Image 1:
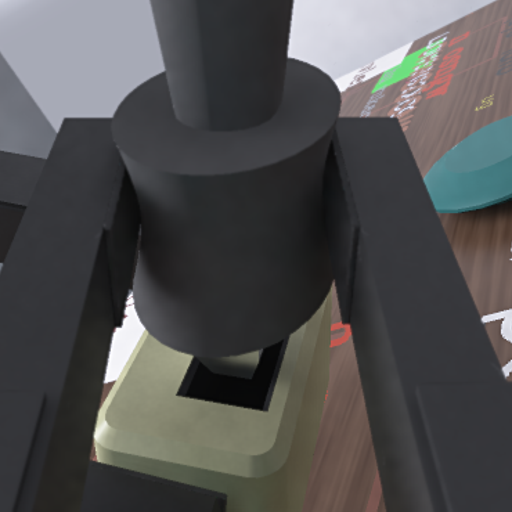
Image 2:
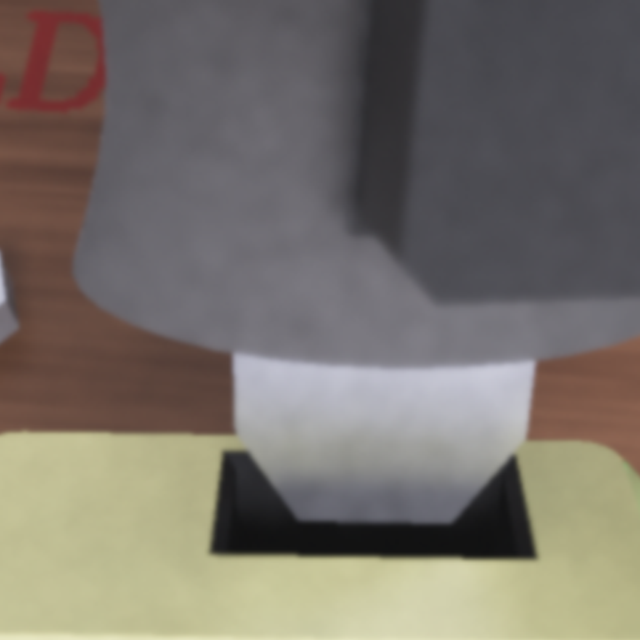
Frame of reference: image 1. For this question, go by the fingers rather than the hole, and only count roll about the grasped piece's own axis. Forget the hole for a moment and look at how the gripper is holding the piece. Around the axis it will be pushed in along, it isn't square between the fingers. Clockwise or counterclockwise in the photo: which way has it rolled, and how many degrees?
clockwise, 16 degrees
